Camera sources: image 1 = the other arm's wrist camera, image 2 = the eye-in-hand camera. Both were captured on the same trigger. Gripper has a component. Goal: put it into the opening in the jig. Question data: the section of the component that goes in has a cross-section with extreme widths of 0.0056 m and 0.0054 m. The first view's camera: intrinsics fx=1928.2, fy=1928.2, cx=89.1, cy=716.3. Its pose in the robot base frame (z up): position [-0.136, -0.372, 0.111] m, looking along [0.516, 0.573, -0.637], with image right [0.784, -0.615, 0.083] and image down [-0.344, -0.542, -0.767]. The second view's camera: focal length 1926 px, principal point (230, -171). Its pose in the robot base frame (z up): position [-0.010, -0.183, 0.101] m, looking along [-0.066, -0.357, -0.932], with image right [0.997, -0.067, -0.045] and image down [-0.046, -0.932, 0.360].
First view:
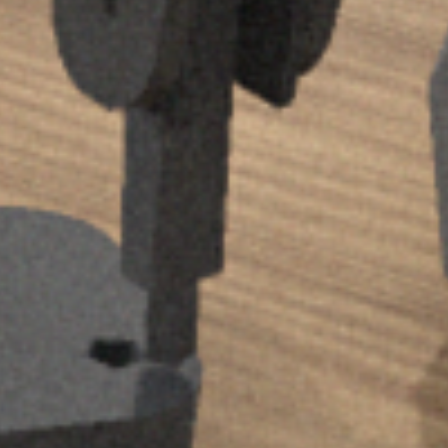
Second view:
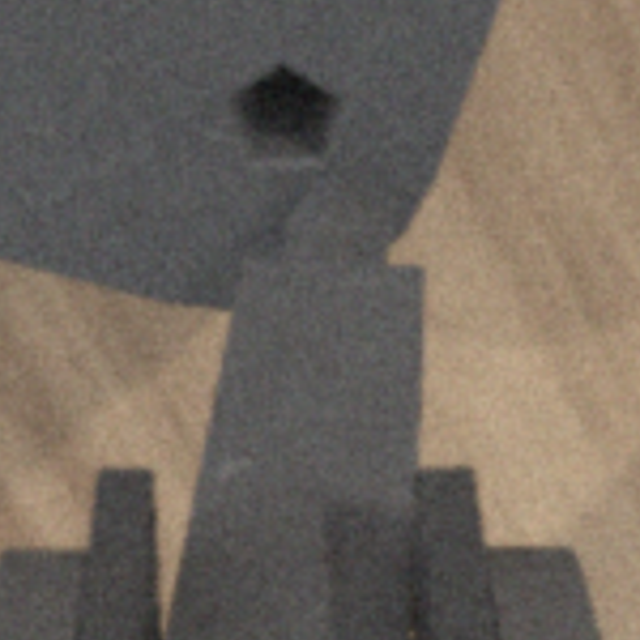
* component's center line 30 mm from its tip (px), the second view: (297, 614)
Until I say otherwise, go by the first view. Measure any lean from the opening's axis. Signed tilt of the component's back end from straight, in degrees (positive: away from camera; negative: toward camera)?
-2°
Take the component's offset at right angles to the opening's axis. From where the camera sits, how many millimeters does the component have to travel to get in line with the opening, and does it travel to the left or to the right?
5.6 mm, to the left
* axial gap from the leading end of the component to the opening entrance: 1.5 mm
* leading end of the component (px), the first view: (168, 353)
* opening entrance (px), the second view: (285, 120)
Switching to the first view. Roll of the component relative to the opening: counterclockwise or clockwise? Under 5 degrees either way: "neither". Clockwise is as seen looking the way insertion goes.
counterclockwise
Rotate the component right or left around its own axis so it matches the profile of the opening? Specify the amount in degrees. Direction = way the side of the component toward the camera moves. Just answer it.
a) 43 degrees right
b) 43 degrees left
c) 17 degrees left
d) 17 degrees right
c
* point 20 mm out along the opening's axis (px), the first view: (133, 174)
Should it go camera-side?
No.
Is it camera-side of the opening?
Yes.
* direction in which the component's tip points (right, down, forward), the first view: [-0.01, 0.75, 0.66]
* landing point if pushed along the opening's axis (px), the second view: (345, 199)
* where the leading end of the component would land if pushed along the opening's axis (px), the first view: (166, 365)
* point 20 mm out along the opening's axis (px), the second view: (276, 348)
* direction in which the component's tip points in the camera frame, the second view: [0.12, -0.34, 0.93]
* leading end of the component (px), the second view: (345, 214)
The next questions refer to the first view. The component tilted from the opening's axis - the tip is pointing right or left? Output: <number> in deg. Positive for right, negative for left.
4
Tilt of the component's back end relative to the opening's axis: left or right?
left
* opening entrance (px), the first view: (115, 352)
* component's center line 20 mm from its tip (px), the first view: (175, 175)
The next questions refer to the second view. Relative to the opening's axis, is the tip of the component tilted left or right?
right
